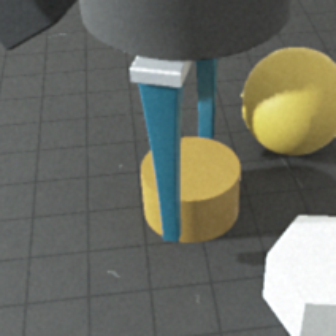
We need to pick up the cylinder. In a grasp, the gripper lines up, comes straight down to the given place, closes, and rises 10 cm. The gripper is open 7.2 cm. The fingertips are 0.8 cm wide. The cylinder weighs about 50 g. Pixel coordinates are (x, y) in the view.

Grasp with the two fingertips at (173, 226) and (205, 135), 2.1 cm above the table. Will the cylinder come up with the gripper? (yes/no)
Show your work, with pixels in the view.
Way in: clear.
The fingers overlap it by 0.8 cm from their tips.
Width at the pads: 4.9 cm
Once gripped, the pads press on it head-on.
Weight: about 50 g
Center of mass: (191, 188), 0.1 cm horizontally from the middle of where it's gripped
The pads can hold that.
Answer: yes
